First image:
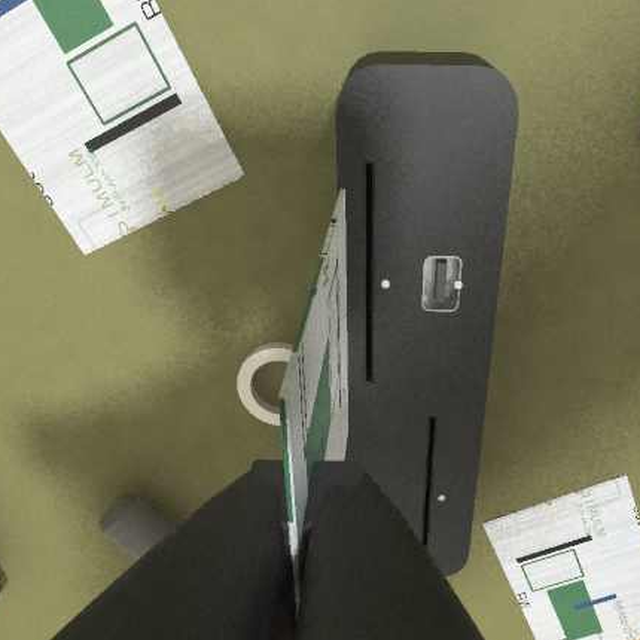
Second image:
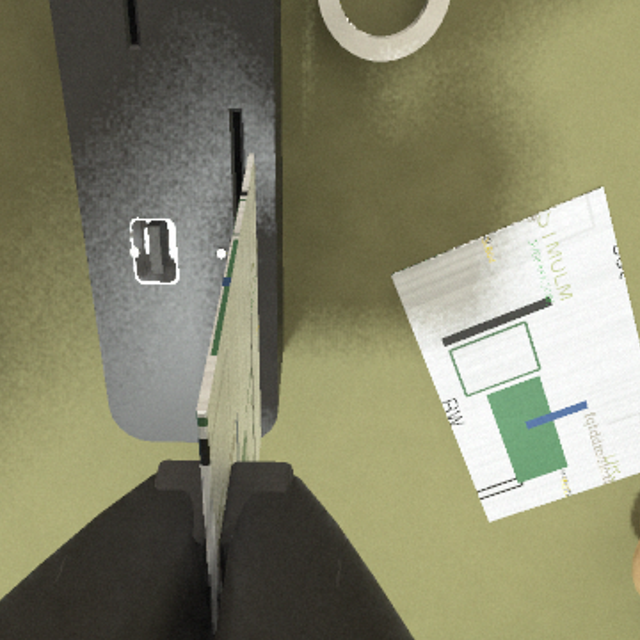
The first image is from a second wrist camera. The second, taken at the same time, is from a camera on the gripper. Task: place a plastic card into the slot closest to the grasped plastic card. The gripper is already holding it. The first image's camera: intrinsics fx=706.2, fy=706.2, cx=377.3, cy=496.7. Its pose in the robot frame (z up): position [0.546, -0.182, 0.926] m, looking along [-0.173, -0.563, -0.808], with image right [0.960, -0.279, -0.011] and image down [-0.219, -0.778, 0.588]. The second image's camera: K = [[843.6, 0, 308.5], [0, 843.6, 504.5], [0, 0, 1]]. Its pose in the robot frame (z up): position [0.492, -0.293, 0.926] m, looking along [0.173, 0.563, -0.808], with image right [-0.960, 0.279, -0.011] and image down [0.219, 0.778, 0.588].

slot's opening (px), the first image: (368, 283)
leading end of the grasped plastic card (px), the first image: (345, 320)
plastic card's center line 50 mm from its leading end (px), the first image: (324, 440)
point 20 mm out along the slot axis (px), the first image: (367, 313)
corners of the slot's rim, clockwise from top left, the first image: (366, 169), (372, 169), (371, 378), (366, 378)
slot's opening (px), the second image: (241, 253)
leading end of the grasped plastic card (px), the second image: (255, 307)
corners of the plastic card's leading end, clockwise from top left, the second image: (249, 162), (254, 162), (260, 427), (256, 427)
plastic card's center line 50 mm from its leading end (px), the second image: (239, 453)
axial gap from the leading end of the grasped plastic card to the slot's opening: 26.3 mm
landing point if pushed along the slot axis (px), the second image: (263, 257)
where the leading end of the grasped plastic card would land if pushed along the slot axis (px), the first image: (350, 279)
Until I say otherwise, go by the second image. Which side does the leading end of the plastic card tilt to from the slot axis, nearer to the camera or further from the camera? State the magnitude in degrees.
0 degrees
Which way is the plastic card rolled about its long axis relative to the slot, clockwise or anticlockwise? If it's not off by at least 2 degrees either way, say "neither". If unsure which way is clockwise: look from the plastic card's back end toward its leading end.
neither
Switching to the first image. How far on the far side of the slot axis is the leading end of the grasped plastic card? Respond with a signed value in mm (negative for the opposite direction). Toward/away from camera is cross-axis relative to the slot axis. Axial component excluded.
-0.5
